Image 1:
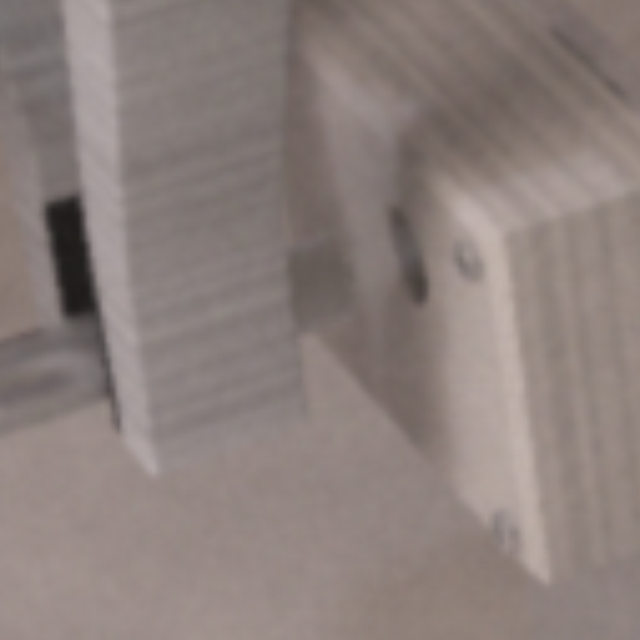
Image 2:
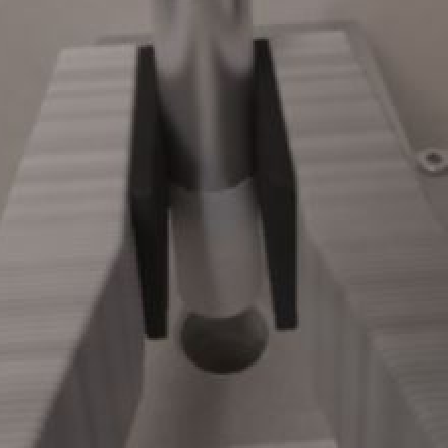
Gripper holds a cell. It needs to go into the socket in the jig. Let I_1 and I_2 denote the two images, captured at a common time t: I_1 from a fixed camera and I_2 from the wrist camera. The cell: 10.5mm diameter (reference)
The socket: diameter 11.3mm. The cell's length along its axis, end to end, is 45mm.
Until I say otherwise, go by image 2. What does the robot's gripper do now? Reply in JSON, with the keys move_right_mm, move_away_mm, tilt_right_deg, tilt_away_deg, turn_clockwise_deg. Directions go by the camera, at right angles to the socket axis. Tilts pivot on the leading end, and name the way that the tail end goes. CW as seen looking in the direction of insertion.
{"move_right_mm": 0.2, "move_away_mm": 0.0, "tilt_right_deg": 0, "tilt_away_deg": 0, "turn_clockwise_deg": 0}
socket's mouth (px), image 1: [404, 253]
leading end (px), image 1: [341, 275]
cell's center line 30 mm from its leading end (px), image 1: [95, 357]
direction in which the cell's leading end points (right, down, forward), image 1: [0.81, -0.31, 0.50]
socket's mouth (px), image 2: [224, 329]
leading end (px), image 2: [219, 283]
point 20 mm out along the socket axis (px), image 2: [216, 208]
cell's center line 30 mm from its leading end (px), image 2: [205, 80]
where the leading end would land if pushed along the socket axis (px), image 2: [222, 329]
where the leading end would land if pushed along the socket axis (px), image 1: [405, 254]
